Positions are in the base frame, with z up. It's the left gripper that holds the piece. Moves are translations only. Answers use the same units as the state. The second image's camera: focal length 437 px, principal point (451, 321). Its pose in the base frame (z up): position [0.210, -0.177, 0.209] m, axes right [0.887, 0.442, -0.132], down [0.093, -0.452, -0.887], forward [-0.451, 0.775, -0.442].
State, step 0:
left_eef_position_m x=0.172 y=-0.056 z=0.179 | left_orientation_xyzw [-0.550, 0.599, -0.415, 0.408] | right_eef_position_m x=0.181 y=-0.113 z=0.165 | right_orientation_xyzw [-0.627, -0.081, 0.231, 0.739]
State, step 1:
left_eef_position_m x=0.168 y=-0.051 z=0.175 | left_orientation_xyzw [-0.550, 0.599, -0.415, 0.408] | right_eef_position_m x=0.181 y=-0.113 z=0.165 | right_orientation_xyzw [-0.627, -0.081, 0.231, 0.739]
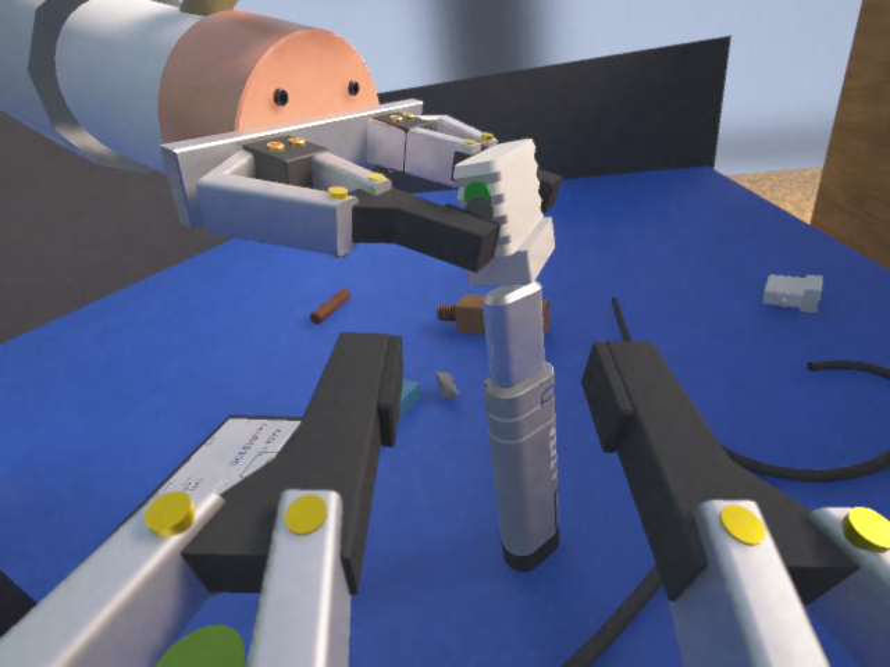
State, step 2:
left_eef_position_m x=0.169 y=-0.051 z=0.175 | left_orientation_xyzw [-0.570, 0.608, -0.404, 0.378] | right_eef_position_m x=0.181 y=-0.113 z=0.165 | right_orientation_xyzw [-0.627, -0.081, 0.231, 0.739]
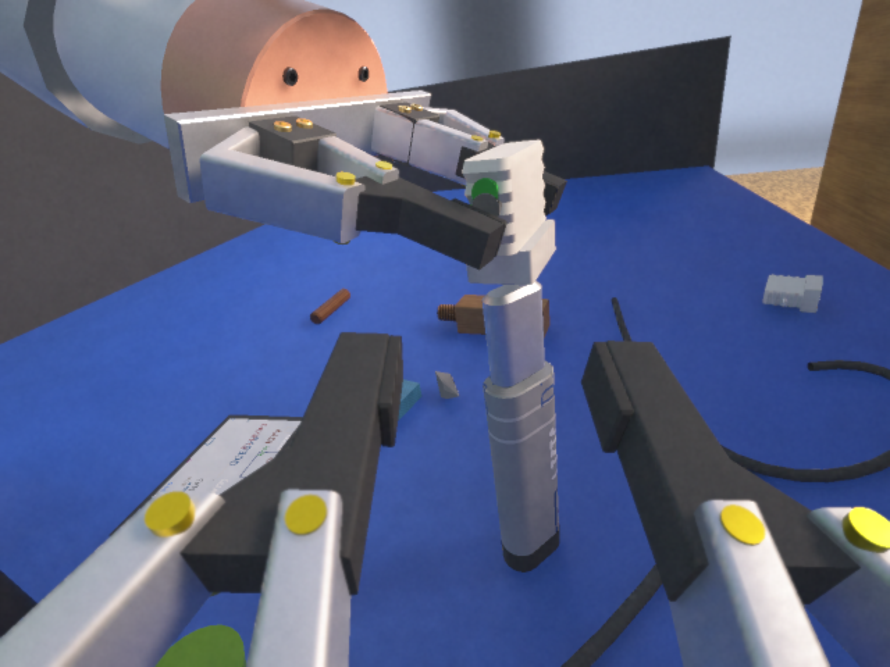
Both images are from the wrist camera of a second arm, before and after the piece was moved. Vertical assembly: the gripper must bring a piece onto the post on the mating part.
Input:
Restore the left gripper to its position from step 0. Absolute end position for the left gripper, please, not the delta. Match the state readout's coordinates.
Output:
x=0.172 y=-0.056 z=0.179
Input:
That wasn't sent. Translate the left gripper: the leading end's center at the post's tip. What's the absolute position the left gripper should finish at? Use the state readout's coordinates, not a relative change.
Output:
x=0.168 y=-0.053 z=0.168
